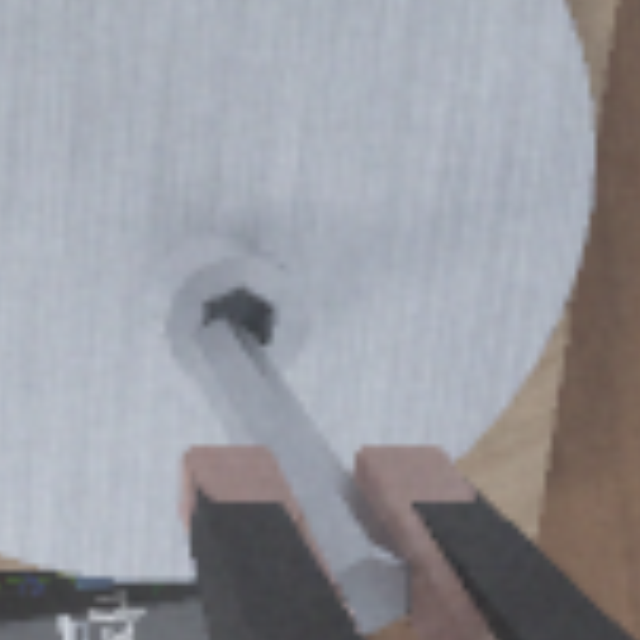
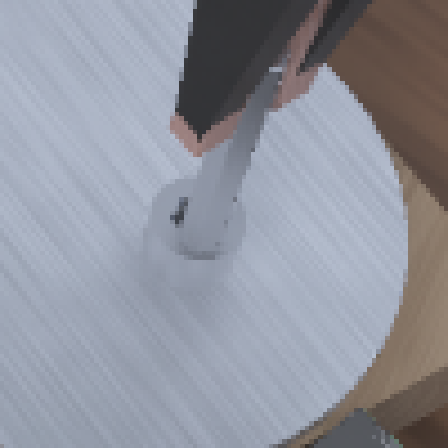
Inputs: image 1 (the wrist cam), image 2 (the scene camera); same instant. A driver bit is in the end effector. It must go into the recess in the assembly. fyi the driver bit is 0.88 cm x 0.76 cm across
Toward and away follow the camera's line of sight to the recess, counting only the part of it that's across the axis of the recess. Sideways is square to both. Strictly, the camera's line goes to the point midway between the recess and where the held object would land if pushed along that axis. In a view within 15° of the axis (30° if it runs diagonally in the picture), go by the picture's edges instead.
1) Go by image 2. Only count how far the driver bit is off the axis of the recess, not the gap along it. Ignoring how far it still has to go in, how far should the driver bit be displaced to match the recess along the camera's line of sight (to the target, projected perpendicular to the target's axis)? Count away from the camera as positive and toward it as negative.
+4 mm
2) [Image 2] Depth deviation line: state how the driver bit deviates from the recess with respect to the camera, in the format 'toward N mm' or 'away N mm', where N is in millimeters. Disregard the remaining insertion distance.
toward 4 mm
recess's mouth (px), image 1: (237, 324)
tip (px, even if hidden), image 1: (219, 348)
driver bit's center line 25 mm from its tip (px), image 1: (267, 426)
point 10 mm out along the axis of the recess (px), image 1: (256, 352)
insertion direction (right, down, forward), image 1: [-0.03, -0.23, 0.97]
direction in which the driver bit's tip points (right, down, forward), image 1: [-0.03, -0.23, 0.97]
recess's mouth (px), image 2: (198, 218)
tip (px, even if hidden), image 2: (200, 235)
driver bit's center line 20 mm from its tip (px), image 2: (220, 179)
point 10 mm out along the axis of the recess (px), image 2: (208, 190)
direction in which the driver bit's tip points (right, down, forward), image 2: [0.03, 0.49, 0.87]
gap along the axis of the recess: 0 mm
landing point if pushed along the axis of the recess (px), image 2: (200, 235)
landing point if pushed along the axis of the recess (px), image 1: (219, 348)
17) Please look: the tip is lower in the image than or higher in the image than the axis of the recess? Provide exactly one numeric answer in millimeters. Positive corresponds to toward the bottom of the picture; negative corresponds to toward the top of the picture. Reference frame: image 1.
3
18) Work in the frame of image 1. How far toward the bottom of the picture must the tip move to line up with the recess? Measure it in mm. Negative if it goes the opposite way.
-3
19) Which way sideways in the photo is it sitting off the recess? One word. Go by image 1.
left
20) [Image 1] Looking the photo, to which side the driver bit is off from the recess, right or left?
Left
